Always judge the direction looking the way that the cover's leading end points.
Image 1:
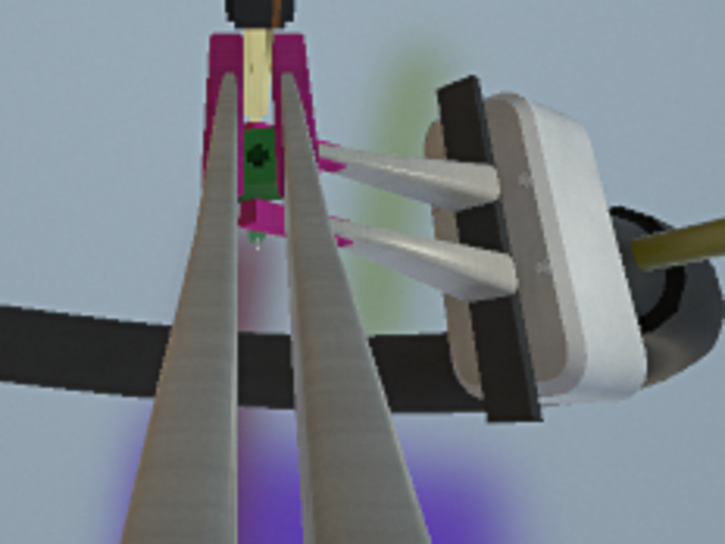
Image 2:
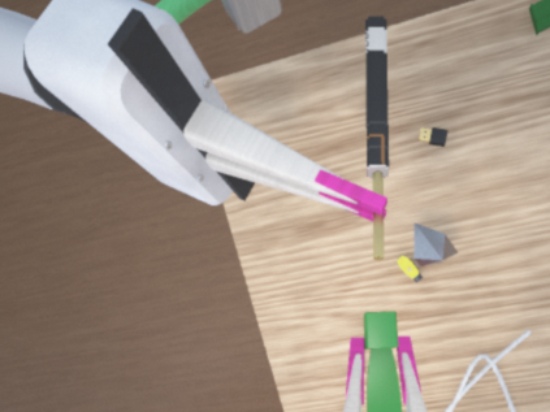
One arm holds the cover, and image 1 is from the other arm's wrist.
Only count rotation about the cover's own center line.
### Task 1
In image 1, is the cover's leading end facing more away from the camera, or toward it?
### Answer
toward
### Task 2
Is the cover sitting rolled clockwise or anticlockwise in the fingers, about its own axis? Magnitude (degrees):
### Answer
clockwise, 5 degrees
